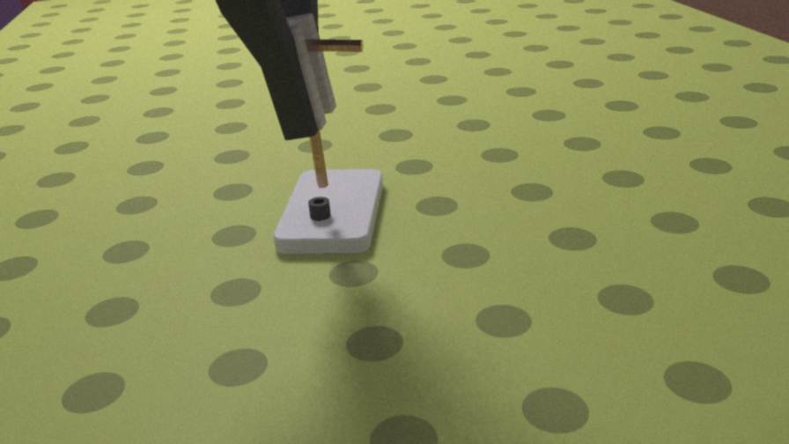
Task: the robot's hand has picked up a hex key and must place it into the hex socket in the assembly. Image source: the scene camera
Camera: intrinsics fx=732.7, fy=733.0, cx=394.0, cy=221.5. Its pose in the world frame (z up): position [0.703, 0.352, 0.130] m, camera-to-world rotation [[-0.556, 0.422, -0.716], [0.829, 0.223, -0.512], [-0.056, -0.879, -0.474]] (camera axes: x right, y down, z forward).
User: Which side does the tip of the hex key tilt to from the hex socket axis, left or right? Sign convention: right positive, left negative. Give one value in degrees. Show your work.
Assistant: Tip at (322, 185)
20 mm back along its center line: (315, 139)
If it were straight, that would be at (316, 133)
The difference has a component of 2.3 px left
At about 2.93 px/mm, that's 2.3 / 2.93 = 0.8 mm
Its upper end leans asin(0.8 / 20) = 2° that way, so its tip points right
Final answer: +2
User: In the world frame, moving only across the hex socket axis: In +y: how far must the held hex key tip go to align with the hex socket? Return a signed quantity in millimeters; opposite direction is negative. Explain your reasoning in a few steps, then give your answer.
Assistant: Move right ≈ -2.2 mm, along [-0.67, 0.75, 0.00]
Move away from the camera ≈ 0.7 mm, along [-0.75, -0.67, 0.00]
y: -2.2 × 0.75 + 0.7 × -0.67 = -2.1 mm
Final answer: -2.1
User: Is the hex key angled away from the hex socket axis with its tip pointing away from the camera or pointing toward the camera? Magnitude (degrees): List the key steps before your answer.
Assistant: If it were straight, the hex key would be seen about 65° from end-on
It's seen about 52° from end-on
Its upper end leans 65 - 52 = 13° toward the camera, so its tip points away from the camera
Final answer: away, 13°
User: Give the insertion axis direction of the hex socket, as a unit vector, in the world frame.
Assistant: [0.00, 0.00, -1.00]
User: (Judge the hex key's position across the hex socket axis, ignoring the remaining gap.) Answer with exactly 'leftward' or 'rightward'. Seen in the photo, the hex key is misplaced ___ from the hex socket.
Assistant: rightward
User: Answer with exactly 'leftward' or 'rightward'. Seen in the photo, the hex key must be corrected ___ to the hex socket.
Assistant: leftward
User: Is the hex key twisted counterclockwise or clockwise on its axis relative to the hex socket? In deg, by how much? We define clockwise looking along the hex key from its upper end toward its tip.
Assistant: Hard to tell from this view: probably between 29° clockwise and 12° counterclockwise. A closer look or another angle would help.
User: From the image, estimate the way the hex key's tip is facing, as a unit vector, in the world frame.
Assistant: [-0.20, -0.12, -0.97]
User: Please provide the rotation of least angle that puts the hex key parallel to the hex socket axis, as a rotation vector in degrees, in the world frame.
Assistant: [7, -12, 0]
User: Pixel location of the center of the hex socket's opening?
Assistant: (318, 201)
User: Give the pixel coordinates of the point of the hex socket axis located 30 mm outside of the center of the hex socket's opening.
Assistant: (309, 123)
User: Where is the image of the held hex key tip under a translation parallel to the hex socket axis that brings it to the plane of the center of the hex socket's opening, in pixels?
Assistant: (324, 201)
